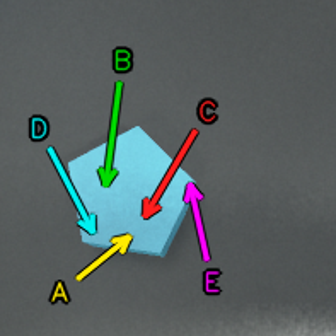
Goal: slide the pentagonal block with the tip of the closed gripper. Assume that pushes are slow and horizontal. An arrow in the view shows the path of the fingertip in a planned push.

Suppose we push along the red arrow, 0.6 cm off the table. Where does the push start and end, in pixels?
From (194, 131) to (145, 215)

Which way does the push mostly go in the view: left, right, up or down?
down

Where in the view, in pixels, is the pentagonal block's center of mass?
(132, 198)

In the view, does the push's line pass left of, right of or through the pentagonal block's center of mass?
Right of it

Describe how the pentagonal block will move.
It slides, and turns clockwise by about 35° (seen from above).
